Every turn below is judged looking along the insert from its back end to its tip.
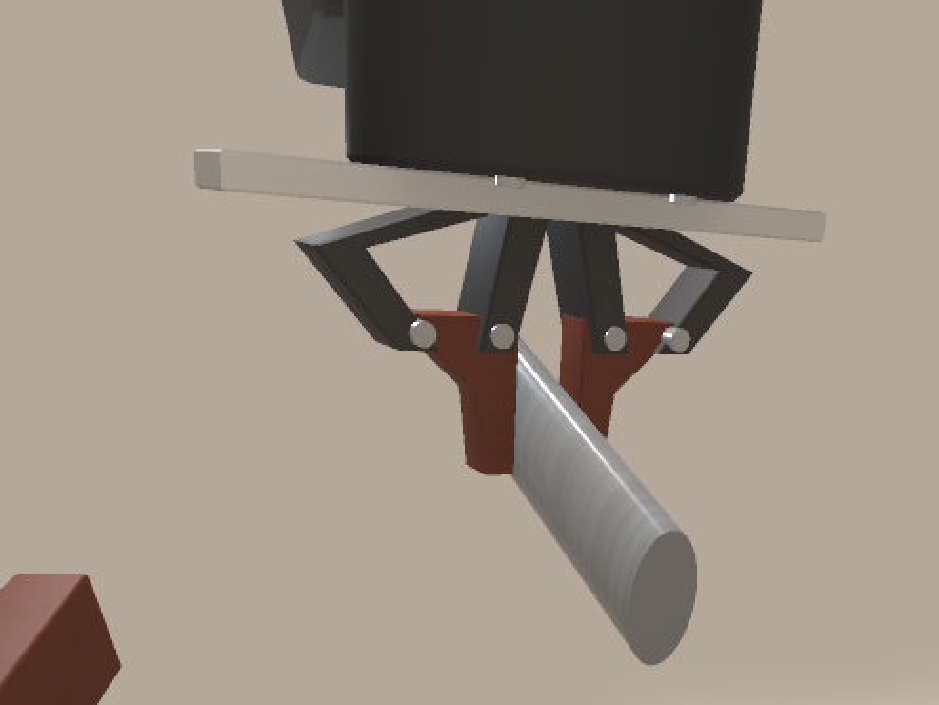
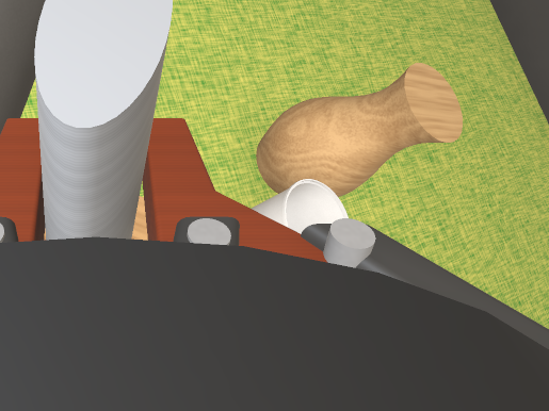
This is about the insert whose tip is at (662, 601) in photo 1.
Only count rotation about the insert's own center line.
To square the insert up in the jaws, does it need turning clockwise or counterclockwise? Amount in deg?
11° counterclockwise
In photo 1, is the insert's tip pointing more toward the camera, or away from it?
toward
